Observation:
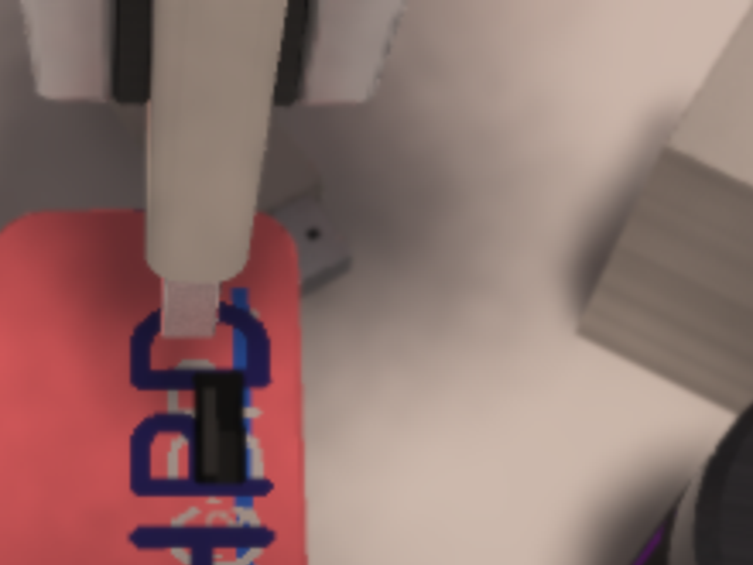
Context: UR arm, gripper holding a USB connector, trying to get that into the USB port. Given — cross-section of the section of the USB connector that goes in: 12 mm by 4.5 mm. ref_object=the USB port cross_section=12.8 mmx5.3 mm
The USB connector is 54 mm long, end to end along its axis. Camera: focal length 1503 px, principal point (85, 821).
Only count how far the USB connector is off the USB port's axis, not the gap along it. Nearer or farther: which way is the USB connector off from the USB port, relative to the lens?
Nearer
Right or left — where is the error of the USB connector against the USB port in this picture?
Left
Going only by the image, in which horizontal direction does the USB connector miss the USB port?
Leftward
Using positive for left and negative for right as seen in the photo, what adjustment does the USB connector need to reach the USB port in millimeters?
-3.8 mm
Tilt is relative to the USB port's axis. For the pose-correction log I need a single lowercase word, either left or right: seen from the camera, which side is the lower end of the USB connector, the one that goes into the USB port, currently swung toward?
left
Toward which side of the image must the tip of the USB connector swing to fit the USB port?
Right
